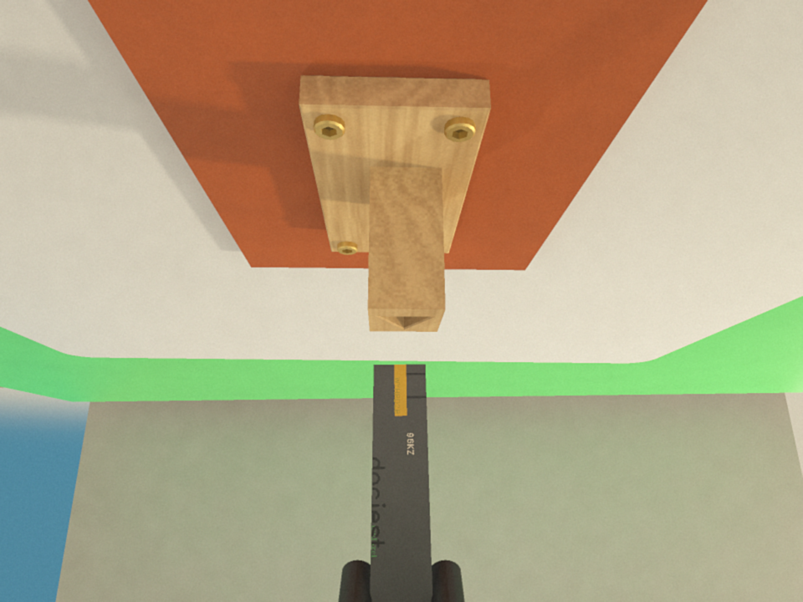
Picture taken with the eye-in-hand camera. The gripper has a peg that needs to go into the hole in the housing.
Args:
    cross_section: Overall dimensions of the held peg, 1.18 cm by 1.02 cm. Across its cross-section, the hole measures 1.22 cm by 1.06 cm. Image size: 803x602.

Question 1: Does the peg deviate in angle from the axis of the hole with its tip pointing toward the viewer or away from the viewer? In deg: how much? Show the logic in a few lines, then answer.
If it were straight, the peg would be seen about 79° from end-on
It's seen about 70° from end-on
Its back end leans 79 - 70 = 9° toward the viewer, so its tip points away from the viewer
So: 9° away

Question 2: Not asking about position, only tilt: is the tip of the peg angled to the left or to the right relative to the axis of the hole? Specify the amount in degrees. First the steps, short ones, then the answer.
Tip at [399, 369]
30 mm back along its center line: [400, 506]
If it were straight, that would be at [399, 507]
The difference has a component of 1.1 px to the right
At about 4.73 px/mm, that's 1.1 / 4.73 = 0.2 mm
Its back end leans asin(0.2 / 30) = 0° that way
So: 0°

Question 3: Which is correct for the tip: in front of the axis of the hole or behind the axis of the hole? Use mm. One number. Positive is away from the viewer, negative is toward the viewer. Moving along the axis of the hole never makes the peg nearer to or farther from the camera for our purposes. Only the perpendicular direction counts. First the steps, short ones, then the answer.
Tip at [399, 369], hole at [405, 321]
Gap along the axis ≈ 10.4 mm
Pushed straight in, it lands at [399, 326]
Its miss has a component of 5.2 px away from the viewer
Scale that way ≈ 1.15 px/mm
Offset = 5.2 / 1.15 = 4.5 mm
So: 4.5

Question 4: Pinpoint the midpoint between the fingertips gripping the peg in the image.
[401, 576]

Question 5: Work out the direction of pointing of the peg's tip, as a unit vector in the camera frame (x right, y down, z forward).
[-0.01, -0.89, 0.46]

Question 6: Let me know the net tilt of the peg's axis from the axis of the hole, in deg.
9
